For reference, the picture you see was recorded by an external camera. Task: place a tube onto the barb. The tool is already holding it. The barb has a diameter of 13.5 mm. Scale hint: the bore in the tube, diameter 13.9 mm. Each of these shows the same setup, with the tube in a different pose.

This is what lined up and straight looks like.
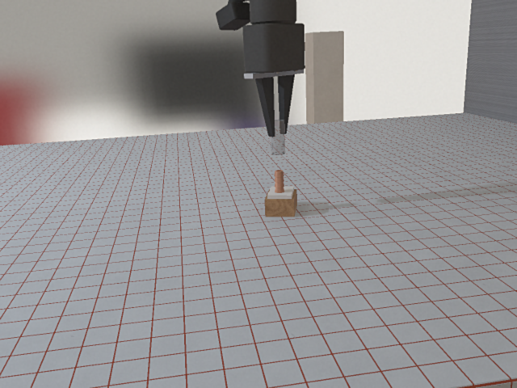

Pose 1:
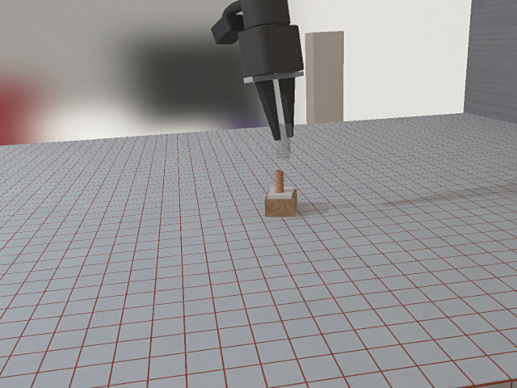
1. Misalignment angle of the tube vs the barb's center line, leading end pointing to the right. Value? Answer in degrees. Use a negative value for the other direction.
-3

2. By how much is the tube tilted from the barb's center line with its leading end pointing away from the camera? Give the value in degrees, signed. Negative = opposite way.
-7

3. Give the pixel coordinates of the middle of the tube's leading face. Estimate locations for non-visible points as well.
[283, 157]

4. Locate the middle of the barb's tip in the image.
[278, 170]

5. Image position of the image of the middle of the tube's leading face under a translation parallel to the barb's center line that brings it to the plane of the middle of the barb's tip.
[283, 173]

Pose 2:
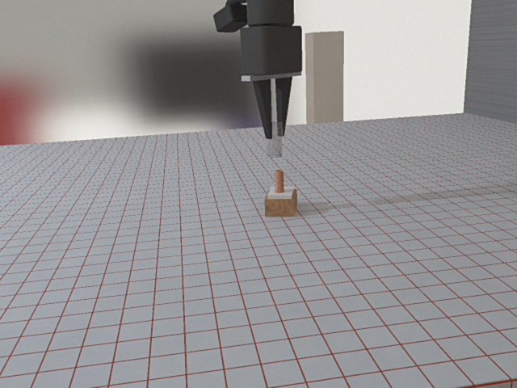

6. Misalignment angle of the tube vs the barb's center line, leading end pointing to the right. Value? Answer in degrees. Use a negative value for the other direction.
-3

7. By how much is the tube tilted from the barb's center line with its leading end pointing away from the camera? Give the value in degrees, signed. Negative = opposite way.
-1

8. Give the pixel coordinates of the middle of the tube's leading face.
[274, 156]

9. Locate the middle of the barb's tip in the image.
[278, 170]

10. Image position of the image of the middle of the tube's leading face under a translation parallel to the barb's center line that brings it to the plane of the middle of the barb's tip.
[275, 171]

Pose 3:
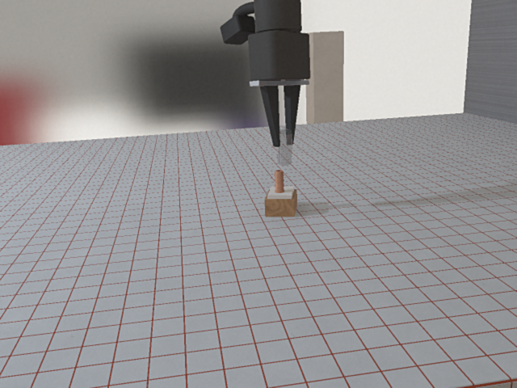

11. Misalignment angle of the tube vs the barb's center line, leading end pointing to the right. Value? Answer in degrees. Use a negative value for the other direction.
-2

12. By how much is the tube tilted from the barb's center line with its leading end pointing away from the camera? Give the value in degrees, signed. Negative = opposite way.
+16

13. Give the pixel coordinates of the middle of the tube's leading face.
[284, 162]

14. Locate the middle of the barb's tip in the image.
[278, 170]

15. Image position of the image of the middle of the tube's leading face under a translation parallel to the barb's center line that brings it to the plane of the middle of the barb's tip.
[284, 172]

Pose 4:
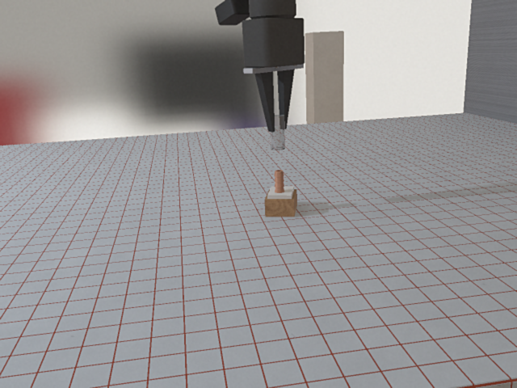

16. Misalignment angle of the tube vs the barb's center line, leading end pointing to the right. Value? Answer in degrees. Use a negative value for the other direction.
0

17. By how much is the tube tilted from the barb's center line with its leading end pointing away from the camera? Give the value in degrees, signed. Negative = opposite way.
0

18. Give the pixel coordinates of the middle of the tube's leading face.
[278, 148]

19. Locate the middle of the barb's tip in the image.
[278, 170]

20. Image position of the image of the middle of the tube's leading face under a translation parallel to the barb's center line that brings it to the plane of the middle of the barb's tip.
[278, 170]

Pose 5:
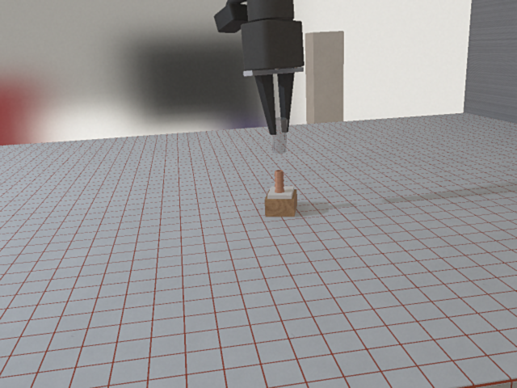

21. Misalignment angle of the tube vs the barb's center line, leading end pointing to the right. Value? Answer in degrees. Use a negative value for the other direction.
-3

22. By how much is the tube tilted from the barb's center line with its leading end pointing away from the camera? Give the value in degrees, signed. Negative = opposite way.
+5

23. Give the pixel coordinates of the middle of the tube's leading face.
[279, 151]

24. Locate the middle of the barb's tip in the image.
[278, 170]

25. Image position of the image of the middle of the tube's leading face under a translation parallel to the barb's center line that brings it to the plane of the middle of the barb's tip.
[279, 170]

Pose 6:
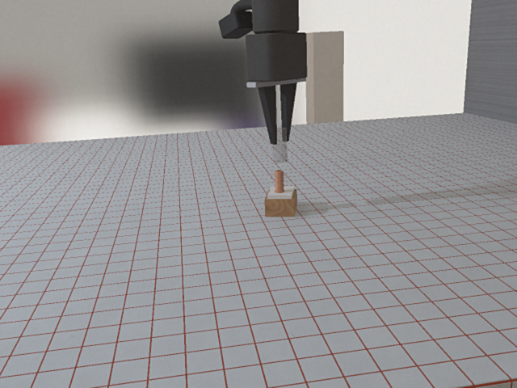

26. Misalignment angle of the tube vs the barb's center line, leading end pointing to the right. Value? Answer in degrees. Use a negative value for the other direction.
+1

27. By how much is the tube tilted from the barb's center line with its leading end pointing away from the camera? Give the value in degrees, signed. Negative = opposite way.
-5

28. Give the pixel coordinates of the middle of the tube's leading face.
[280, 161]

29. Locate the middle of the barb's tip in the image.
[278, 170]

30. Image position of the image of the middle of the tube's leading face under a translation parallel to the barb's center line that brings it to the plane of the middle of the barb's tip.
[281, 170]

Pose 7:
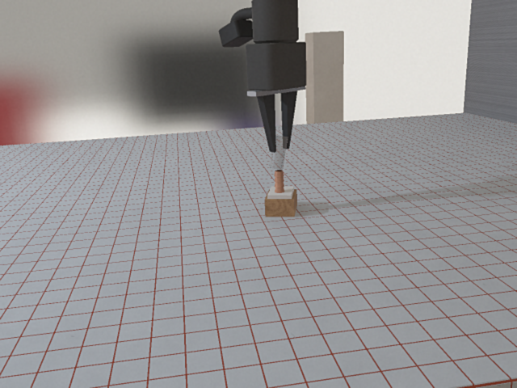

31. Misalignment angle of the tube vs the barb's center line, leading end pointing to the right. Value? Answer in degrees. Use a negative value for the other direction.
-11

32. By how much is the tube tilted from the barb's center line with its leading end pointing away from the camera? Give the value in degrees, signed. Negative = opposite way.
-13

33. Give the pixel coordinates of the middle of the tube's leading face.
[275, 168]

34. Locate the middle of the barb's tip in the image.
[278, 170]

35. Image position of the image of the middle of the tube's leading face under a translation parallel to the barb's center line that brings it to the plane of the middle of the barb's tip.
[275, 170]
